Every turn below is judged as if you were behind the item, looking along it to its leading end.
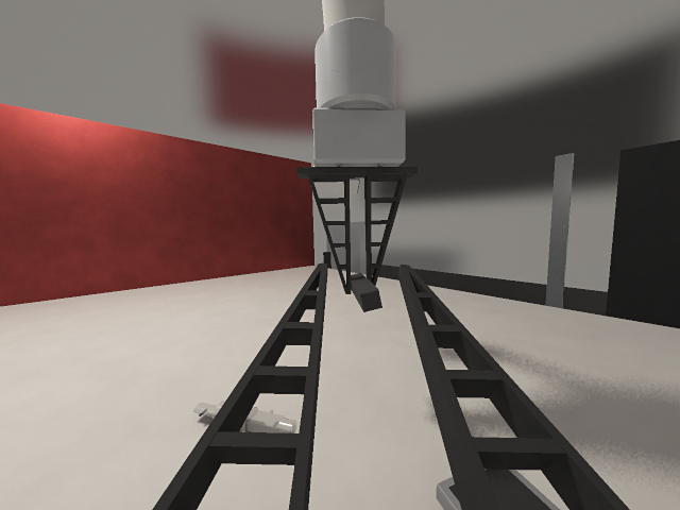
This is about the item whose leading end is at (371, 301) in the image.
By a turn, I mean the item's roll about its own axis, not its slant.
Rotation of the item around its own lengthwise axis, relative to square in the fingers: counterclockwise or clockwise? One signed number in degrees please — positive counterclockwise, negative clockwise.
-11.6
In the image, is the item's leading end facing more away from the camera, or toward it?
toward
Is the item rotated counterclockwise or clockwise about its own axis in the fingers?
clockwise
